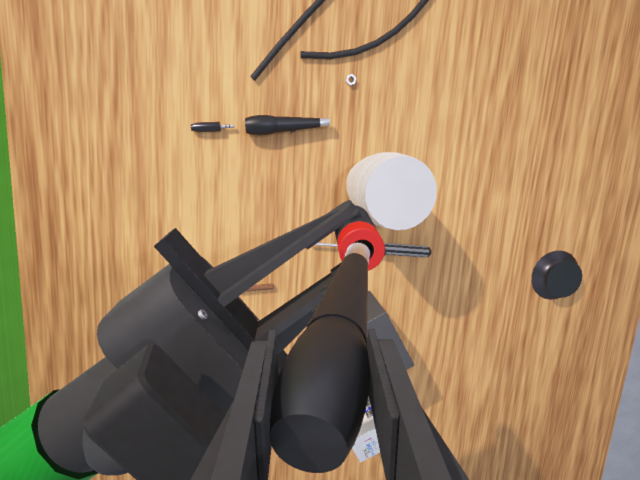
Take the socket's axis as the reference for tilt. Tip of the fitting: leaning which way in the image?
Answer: Right

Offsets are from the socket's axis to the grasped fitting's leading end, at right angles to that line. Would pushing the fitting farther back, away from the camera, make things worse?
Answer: No

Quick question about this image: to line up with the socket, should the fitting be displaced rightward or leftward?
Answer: It should be displaced rightward.

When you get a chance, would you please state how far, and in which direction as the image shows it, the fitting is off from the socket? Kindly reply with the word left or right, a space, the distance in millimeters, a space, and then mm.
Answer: left 1.8 mm
